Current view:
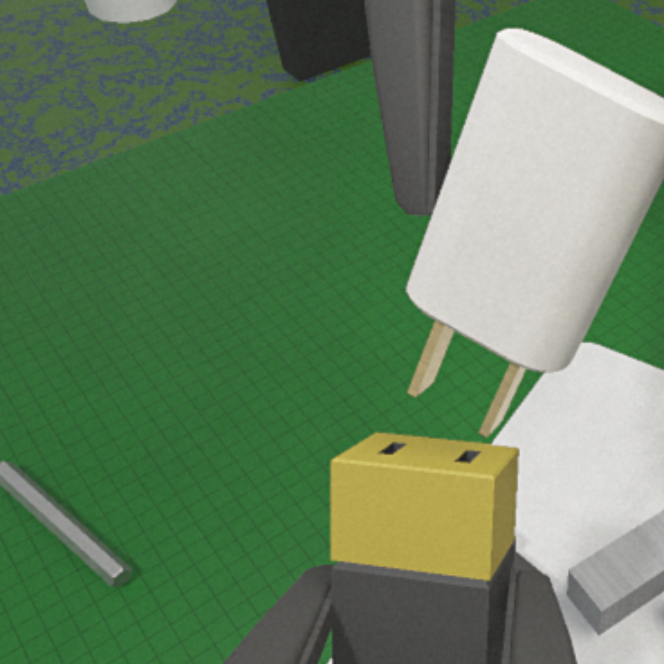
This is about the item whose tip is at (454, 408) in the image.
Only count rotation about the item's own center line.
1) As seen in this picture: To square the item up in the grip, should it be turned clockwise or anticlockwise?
Clockwise
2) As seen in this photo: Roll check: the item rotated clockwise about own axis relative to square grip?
No
